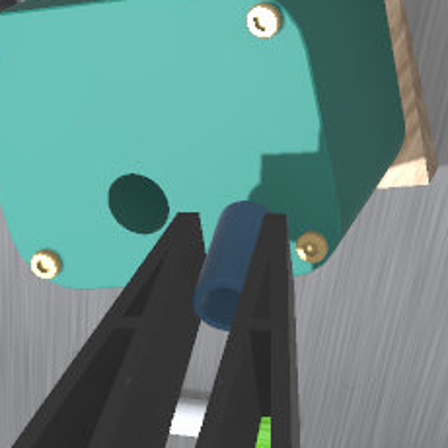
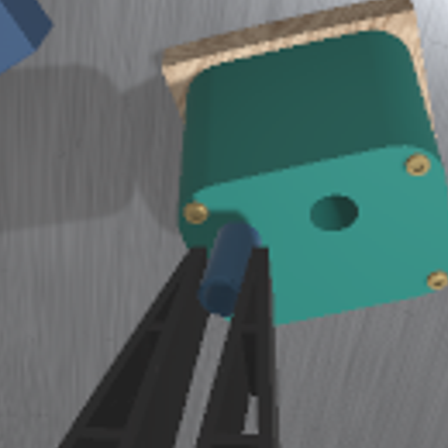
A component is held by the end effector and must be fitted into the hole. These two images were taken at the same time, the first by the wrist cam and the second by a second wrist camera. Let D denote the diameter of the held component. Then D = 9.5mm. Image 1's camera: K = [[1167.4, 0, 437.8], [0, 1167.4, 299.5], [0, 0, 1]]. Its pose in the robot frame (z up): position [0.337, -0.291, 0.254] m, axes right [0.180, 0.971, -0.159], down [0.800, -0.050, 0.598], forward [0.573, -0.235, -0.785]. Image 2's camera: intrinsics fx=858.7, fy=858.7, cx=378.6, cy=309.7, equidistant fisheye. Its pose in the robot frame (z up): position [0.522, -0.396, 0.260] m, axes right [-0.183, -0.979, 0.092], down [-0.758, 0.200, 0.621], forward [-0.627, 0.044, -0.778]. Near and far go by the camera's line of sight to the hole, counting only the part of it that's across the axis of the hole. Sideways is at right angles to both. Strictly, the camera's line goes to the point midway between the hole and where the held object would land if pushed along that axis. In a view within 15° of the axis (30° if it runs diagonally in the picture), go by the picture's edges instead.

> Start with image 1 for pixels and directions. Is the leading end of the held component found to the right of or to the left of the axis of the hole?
Right
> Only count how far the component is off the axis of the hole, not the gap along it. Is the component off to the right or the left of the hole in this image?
The right
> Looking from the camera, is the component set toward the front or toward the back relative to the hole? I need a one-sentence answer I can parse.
It is set toward the front.
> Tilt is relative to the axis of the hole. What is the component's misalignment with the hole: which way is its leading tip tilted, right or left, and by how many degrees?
Left, 14 degrees
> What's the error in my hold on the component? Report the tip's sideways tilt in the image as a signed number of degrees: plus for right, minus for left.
-14°
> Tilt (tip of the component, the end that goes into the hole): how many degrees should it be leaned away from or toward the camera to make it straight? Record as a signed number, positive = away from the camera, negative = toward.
2°
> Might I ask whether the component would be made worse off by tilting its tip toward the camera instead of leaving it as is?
Yes
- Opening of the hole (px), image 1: (138, 204)
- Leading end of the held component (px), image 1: (248, 226)
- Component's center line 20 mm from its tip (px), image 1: (226, 306)
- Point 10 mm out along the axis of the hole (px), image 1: (111, 228)
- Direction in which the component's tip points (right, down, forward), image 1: [0.03, -0.61, 0.79]
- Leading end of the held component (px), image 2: (239, 240)
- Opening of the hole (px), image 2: (334, 213)
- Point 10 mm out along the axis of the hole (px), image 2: (338, 245)
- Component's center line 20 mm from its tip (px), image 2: (222, 297)
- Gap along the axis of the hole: 5 mm
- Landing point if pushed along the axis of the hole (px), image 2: (238, 223)
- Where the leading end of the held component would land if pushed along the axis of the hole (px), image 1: (259, 213)
